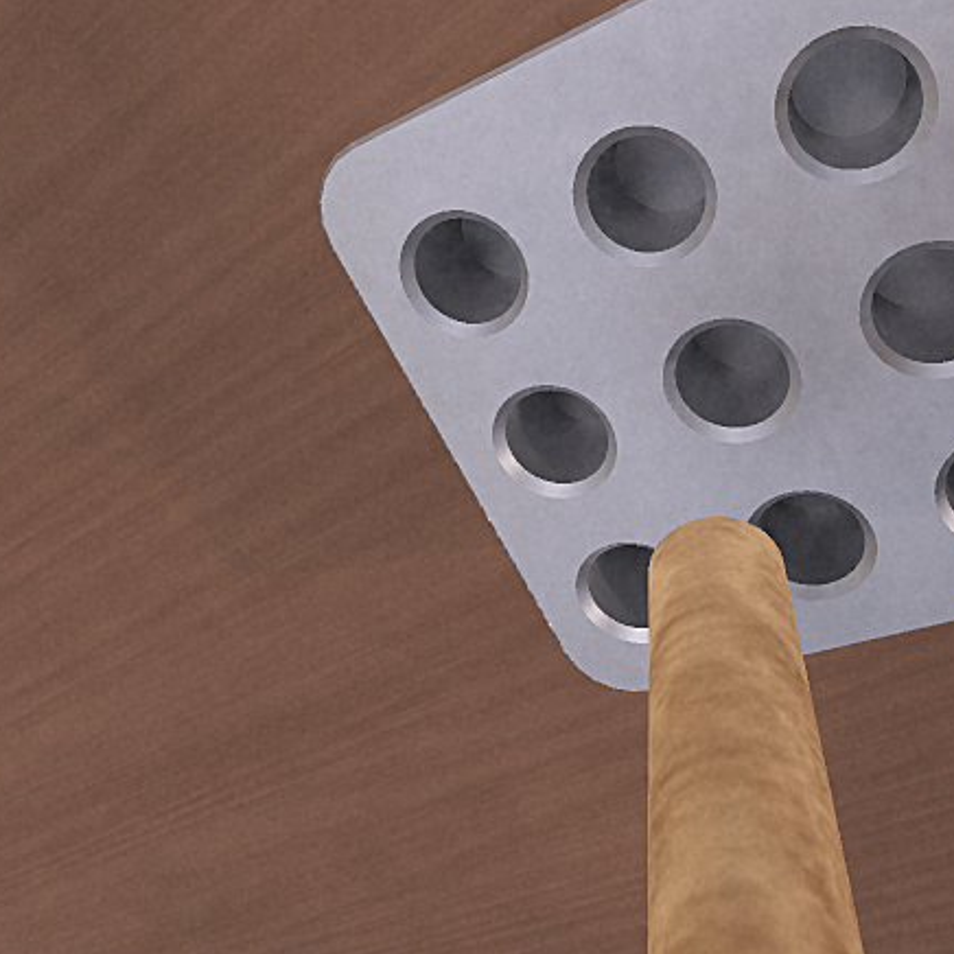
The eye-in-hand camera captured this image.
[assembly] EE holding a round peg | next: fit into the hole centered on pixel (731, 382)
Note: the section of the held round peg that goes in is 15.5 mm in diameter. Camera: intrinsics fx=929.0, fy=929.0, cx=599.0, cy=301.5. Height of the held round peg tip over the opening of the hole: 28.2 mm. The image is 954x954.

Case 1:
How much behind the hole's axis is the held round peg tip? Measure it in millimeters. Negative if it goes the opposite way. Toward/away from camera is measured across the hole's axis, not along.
10
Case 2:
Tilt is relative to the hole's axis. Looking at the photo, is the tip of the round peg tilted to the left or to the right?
To the left.
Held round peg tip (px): (716, 572)
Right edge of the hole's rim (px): (789, 391)
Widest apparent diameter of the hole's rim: 117 px
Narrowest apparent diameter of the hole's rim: 103 px
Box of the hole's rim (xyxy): [673, 329, 789, 433]
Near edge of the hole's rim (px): (738, 329)
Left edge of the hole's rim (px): (674, 373)
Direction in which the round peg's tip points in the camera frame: [0.05, -0.38, 0.92]
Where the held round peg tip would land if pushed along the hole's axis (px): (733, 448)
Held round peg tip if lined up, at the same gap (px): (712, 494)
